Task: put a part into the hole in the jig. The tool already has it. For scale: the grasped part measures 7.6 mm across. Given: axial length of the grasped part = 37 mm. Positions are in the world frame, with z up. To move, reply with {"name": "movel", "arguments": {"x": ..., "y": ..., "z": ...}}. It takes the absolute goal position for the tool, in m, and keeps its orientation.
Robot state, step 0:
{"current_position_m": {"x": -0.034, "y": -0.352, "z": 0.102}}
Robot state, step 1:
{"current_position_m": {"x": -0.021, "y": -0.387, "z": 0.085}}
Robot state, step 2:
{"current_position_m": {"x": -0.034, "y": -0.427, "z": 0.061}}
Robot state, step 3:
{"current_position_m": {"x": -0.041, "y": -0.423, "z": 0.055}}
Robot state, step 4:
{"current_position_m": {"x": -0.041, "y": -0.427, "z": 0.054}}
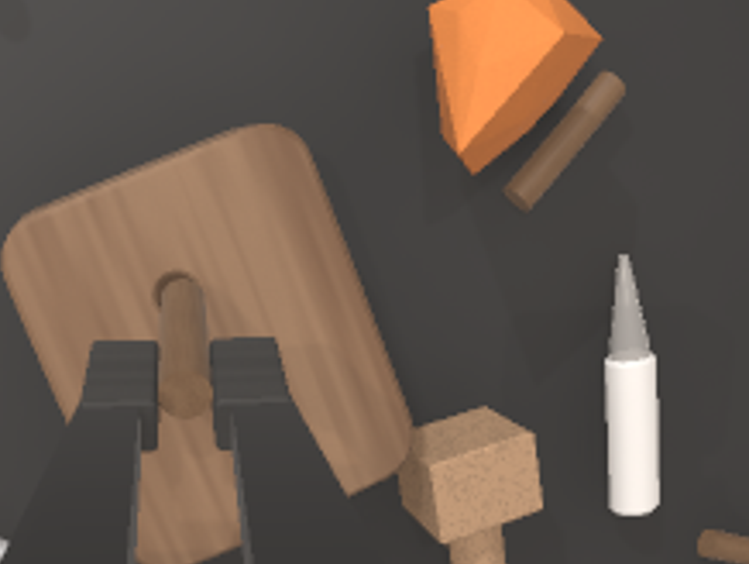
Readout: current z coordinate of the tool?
0.054
